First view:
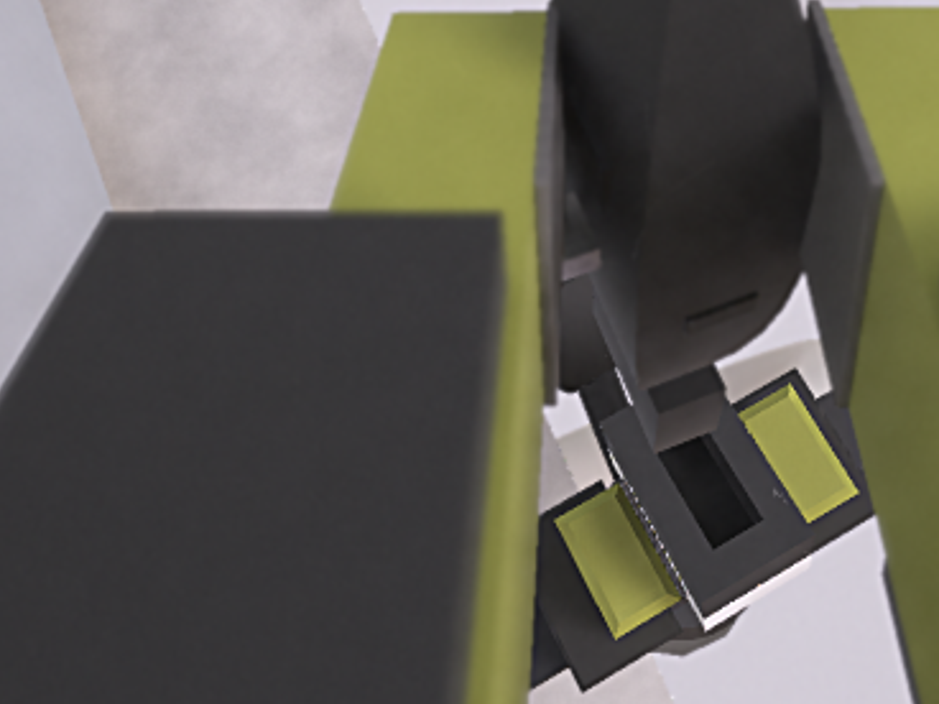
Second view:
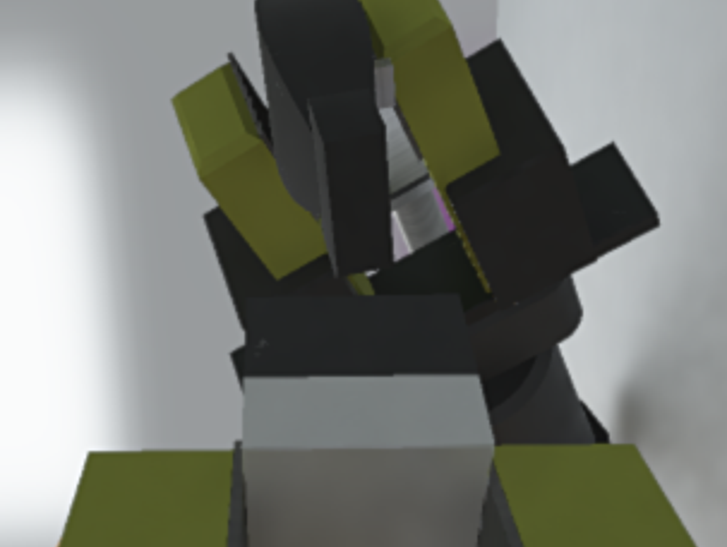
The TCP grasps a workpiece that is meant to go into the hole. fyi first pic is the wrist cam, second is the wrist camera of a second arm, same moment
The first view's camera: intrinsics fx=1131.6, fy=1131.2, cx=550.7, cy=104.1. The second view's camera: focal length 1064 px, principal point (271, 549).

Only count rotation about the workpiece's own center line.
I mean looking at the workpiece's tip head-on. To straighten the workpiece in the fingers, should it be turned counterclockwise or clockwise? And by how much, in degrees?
counterclockwise, 22°

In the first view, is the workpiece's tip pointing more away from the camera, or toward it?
away

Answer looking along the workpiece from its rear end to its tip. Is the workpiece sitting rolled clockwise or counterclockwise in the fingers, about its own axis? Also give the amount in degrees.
counterclockwise, 22°

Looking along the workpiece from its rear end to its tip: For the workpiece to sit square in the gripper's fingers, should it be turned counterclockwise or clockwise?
clockwise
